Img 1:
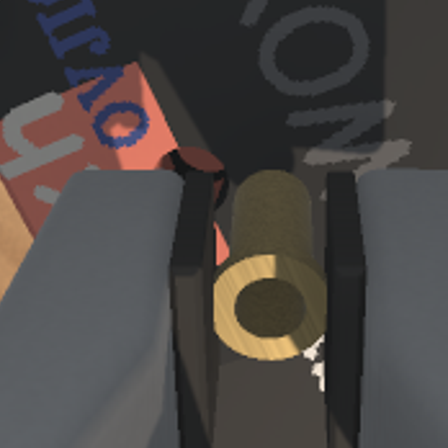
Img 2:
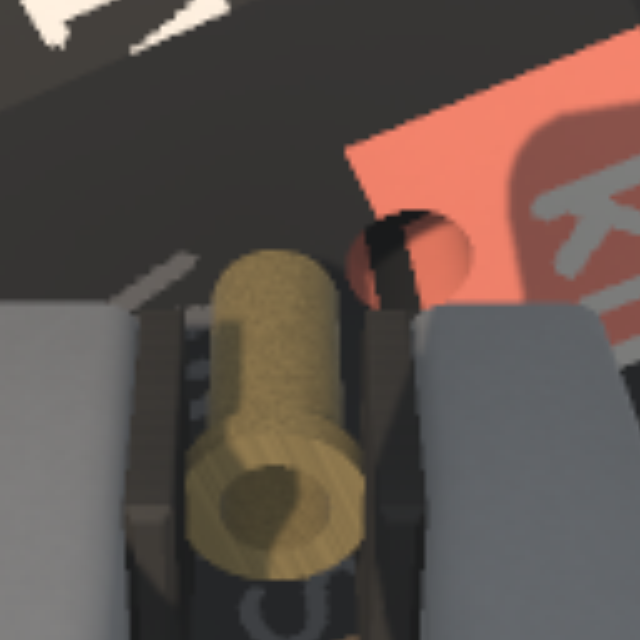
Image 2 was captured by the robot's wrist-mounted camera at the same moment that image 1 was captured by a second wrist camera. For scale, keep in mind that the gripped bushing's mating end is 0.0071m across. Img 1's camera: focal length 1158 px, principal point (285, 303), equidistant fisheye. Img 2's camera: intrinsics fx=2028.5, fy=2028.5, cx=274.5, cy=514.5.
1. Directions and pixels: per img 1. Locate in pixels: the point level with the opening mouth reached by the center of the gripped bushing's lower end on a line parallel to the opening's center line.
(276, 189)
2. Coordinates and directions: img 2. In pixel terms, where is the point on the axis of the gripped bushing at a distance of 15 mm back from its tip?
(275, 470)
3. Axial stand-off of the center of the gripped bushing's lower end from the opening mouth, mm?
3.7 mm
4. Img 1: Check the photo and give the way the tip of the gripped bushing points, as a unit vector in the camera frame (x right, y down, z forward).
[0.00, -0.52, 0.85]
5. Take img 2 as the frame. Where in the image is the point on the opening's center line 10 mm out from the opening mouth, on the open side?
(434, 370)
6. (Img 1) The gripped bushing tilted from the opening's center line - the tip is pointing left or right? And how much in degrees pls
Left, 6°
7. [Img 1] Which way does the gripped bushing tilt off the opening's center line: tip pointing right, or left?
Left
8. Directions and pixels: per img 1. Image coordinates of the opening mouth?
(190, 182)
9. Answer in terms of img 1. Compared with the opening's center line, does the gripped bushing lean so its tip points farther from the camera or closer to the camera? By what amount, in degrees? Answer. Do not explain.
Closer, 1°
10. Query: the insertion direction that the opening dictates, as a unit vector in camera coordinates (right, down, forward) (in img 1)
[0.09, -0.48, 0.88]
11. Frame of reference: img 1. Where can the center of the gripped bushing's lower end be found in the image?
(272, 205)
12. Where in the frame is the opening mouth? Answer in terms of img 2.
(409, 262)
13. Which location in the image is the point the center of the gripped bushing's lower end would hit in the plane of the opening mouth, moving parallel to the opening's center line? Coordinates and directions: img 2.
(269, 264)
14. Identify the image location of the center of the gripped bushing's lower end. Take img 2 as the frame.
(275, 303)
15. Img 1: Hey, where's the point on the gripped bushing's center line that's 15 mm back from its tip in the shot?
(270, 288)
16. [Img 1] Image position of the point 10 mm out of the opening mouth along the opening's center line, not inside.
(171, 227)
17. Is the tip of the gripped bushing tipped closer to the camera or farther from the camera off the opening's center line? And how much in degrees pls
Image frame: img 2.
Farther, 4°
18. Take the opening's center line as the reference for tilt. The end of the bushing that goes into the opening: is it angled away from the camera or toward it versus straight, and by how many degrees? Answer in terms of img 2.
Away from the camera, 4°
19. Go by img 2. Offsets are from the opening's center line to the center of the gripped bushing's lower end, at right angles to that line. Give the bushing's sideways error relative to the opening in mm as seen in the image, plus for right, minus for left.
-8.0 mm
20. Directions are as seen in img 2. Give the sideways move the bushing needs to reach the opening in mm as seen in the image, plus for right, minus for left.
+8.0 mm
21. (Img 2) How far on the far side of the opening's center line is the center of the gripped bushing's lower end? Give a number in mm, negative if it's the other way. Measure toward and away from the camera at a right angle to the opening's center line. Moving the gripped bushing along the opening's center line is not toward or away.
-1.8
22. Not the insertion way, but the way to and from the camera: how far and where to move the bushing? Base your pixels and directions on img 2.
1.8 mm farther from the camera
